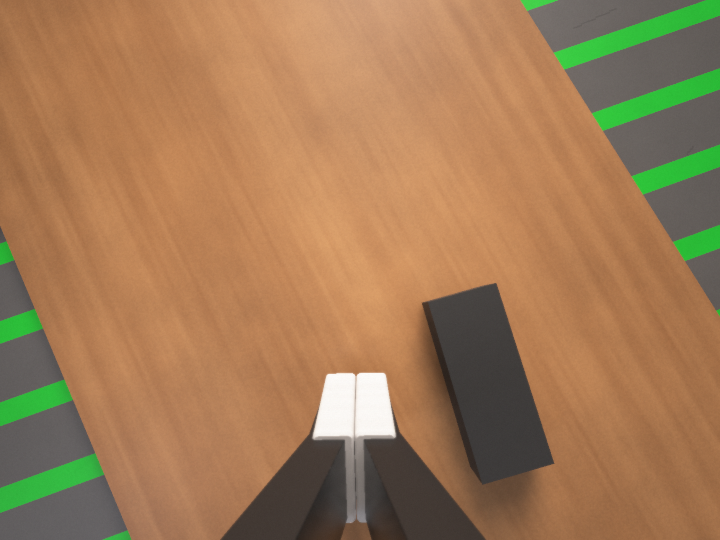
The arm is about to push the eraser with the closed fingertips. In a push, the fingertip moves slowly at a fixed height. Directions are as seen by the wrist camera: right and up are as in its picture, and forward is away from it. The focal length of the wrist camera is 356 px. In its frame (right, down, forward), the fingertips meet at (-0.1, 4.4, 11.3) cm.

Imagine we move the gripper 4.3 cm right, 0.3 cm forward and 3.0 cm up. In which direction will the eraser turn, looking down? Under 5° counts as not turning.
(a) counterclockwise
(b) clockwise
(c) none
b
